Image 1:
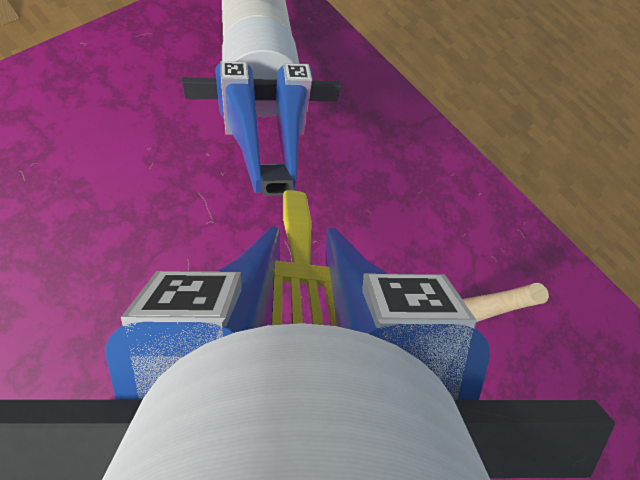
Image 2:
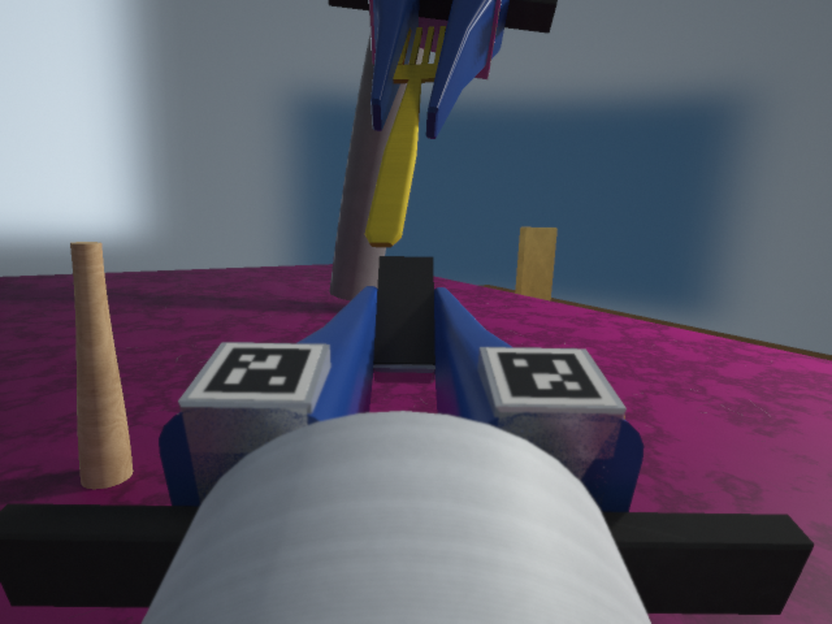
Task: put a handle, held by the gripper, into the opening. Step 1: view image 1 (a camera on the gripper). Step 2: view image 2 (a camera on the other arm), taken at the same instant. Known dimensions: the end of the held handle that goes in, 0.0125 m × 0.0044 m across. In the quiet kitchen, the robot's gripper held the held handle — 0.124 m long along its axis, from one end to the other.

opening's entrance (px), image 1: [278, 188]
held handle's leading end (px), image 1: [294, 193]
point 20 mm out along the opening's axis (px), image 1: [282, 199]
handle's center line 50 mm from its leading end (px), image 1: [298, 227]
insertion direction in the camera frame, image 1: [-0.20, -0.41, 0.89]
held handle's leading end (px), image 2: [381, 244]
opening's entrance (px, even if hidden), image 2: [406, 264]
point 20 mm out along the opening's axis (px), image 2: [407, 217]
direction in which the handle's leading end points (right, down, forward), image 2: [-0.13, 0.85, -0.50]
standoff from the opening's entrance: 8.3 mm
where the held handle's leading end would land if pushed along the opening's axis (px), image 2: [380, 265]
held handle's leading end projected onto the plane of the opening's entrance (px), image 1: [292, 188]

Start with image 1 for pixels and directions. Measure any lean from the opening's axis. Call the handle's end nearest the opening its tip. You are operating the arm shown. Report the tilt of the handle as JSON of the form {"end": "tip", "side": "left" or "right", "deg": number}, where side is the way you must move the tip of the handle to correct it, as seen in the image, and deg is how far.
{"end": "tip", "side": "left", "deg": 6}

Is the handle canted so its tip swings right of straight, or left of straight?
Right

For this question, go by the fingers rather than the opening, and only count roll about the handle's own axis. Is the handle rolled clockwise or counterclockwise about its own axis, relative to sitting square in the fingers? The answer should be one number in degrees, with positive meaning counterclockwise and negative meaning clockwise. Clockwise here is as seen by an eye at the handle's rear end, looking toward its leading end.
-8

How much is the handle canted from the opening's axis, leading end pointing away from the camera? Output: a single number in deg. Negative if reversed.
4

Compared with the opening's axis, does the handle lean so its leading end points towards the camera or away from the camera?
away

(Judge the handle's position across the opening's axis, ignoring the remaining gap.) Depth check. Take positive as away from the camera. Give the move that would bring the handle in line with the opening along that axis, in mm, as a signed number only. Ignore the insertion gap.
-3.6

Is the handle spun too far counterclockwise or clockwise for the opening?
Clockwise

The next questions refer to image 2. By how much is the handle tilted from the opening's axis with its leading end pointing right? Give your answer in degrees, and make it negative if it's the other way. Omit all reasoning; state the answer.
-7

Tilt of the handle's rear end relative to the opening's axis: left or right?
right
